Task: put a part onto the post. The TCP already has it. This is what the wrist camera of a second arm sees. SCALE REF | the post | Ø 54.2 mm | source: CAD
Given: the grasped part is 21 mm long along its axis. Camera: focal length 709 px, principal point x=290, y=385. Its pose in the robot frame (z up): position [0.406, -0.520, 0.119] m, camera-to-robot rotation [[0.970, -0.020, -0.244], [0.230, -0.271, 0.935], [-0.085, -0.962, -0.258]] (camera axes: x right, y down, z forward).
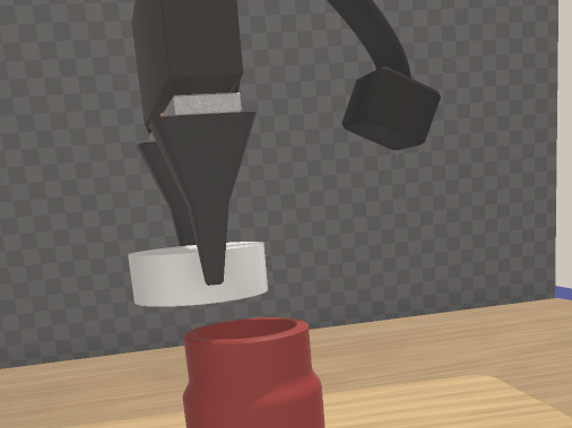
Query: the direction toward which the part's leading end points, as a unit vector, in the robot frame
[0.00, -0.01, -1.00]
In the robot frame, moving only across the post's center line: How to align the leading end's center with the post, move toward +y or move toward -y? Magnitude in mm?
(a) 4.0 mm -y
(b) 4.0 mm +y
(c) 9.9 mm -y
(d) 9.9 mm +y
a
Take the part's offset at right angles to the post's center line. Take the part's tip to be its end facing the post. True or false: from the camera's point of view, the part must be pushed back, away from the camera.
False
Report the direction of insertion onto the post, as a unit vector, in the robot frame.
[0.00, 0.00, -1.00]
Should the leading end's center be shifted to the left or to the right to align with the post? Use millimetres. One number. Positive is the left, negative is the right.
-17.5
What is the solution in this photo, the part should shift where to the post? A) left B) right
B
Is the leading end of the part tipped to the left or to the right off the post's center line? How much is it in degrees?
0°
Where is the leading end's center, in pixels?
x=201, y=295
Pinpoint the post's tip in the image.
x=246, y=328
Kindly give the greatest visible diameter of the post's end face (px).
120 px
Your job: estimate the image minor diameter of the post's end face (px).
21 px
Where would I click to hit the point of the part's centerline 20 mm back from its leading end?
x=196, y=249
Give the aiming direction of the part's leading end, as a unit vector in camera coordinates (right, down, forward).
[0.08, 0.96, 0.25]
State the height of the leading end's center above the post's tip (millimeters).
14.6 mm
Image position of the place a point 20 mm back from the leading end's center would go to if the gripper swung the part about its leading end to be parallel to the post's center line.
x=196, y=249
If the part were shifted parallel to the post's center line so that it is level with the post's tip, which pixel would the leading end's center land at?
x=205, y=328
